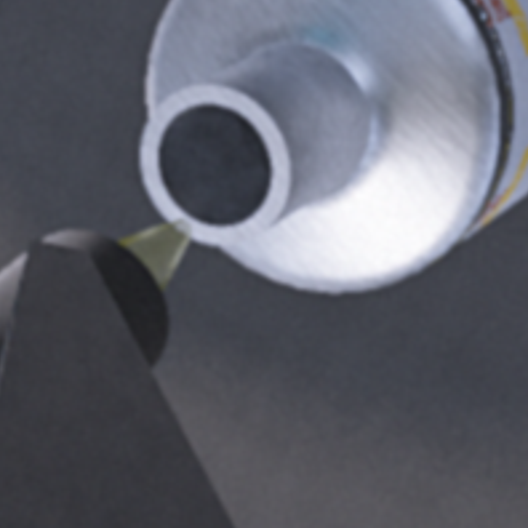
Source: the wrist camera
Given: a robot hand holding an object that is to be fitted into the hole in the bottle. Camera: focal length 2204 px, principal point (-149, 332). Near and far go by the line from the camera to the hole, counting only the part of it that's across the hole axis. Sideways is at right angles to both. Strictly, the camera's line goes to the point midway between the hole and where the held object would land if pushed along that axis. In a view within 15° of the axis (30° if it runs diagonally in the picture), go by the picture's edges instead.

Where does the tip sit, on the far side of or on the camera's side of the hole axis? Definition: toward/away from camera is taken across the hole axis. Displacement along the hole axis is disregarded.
Camera's side
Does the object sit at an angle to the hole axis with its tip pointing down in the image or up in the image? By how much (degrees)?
Up, 6 degrees
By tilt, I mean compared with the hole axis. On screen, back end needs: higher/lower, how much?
Higher, 6°
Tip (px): (183, 228)
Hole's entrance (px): (214, 165)
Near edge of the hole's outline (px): (263, 137)
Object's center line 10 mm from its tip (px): (138, 267)
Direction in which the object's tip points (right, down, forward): [0.53, -0.40, 0.75]
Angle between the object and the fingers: 29 degrees
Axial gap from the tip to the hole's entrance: 15 mm
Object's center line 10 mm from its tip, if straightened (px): (132, 257)
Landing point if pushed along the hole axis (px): (252, 188)
